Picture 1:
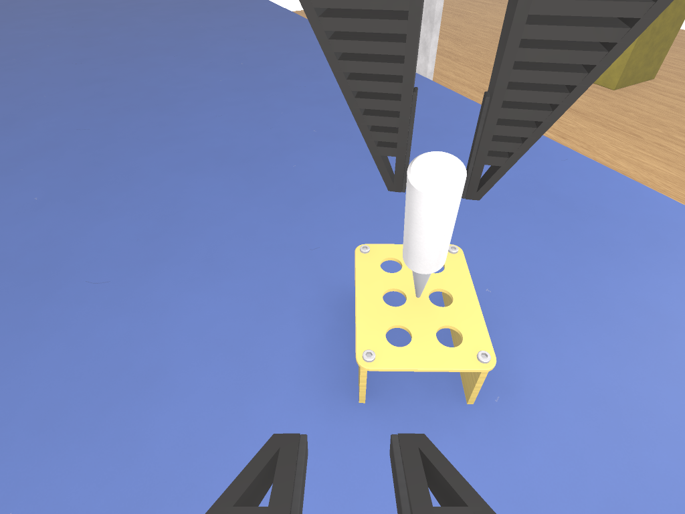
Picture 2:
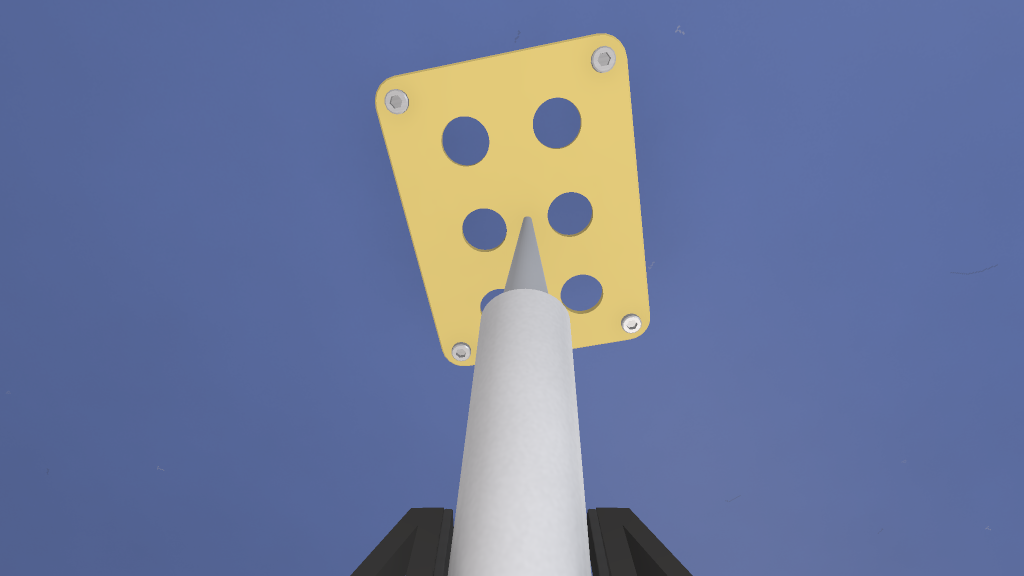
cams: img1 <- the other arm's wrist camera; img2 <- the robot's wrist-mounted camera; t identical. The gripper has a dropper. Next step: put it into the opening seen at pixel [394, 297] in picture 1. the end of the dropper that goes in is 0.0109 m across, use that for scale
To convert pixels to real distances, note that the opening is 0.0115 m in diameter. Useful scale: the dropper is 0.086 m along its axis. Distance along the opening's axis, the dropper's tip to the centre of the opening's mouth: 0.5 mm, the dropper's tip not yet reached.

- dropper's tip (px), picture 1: x=418, y=295
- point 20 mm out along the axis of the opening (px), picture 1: x=398, y=267
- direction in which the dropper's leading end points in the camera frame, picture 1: [0.10, 0.51, 0.86]
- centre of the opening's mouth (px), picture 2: x=484, y=230
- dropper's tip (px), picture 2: x=527, y=220
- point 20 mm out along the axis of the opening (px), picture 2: x=479, y=254
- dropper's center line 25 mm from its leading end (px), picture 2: x=526, y=281
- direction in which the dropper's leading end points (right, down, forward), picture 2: [0.04, -0.63, 0.78]
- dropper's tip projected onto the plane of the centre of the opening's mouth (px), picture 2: x=527, y=219
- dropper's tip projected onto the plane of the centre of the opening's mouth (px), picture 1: x=418, y=296
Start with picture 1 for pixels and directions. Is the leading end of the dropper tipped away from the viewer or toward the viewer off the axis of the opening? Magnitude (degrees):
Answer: 17.0° away
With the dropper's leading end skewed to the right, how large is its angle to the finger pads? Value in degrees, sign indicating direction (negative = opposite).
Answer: 2.1
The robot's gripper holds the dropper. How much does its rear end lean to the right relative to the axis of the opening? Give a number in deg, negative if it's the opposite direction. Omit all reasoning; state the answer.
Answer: -1.6
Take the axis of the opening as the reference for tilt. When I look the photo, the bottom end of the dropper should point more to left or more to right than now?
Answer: left
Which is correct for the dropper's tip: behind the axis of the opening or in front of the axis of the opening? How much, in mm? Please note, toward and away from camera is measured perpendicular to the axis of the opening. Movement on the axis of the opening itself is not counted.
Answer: 3.2 mm behind
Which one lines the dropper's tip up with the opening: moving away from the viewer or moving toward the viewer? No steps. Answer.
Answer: toward
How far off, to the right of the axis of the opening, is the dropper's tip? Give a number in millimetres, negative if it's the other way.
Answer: 10.9
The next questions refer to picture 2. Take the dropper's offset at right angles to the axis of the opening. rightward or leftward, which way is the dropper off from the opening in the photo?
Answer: rightward
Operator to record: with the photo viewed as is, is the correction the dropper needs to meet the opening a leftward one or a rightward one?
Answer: Leftward
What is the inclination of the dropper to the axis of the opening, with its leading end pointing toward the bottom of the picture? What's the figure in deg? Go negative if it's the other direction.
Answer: -16.9
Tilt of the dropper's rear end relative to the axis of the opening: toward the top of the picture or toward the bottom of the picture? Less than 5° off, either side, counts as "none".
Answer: down
